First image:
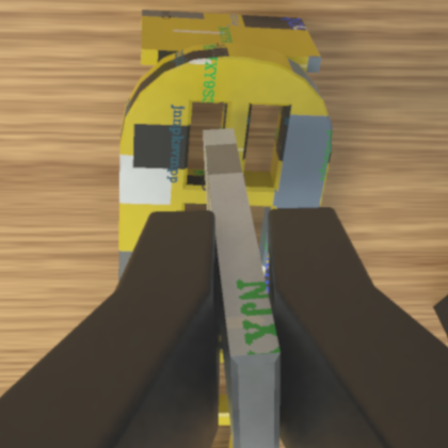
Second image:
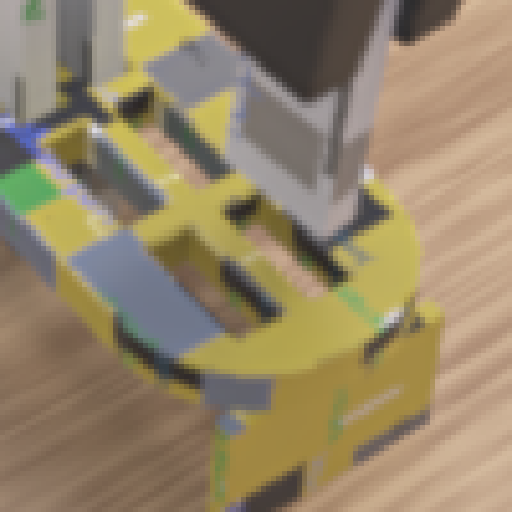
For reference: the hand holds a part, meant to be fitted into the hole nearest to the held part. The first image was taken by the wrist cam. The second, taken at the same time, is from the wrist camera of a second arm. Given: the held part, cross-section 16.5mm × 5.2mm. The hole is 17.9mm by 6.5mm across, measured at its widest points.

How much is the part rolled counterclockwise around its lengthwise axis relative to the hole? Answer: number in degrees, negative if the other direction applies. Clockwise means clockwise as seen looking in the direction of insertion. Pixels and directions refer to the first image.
7
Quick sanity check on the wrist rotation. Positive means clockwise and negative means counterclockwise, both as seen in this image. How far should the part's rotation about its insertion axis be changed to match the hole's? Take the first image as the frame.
7°
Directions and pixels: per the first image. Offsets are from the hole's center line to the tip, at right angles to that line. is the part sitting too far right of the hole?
yes
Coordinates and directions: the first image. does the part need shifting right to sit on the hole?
no
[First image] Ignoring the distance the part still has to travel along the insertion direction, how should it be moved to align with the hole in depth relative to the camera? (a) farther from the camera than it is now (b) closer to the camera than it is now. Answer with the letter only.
a
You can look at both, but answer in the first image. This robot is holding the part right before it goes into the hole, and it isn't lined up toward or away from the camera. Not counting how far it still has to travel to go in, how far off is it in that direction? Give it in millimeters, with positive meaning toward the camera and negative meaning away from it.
+1 mm
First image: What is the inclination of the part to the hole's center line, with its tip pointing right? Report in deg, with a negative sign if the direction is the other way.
0
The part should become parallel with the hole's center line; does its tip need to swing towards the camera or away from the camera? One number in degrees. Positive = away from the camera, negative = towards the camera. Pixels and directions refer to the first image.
-4
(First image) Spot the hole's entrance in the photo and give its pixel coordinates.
[206, 147]
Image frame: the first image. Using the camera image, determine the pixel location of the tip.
[219, 170]
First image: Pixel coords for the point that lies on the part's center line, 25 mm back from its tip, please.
[231, 250]
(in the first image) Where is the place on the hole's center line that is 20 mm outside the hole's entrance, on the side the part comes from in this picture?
[214, 207]
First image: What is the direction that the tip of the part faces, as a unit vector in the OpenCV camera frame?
[-0.06, -0.52, 0.85]
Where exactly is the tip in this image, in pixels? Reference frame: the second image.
[287, 192]
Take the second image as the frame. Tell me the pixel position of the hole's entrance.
[285, 240]
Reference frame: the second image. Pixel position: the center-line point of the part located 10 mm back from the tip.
[297, 135]
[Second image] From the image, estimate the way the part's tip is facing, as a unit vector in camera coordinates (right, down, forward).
[-0.01, 0.65, 0.76]
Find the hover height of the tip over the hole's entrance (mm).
10
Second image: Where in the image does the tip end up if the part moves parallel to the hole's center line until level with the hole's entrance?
[282, 251]
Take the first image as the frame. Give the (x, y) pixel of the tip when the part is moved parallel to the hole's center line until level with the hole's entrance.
[215, 142]
